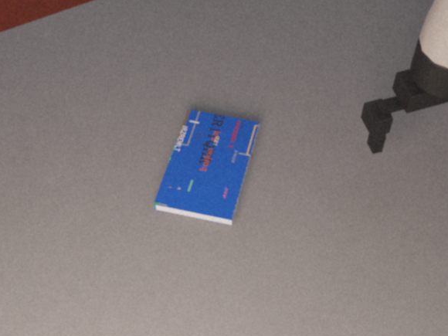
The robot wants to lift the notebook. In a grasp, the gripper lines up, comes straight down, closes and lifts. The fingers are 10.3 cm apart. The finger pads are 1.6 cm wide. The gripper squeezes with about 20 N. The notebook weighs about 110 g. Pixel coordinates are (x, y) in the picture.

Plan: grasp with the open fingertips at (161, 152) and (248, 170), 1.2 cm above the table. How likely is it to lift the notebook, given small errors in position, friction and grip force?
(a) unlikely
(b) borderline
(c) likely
b
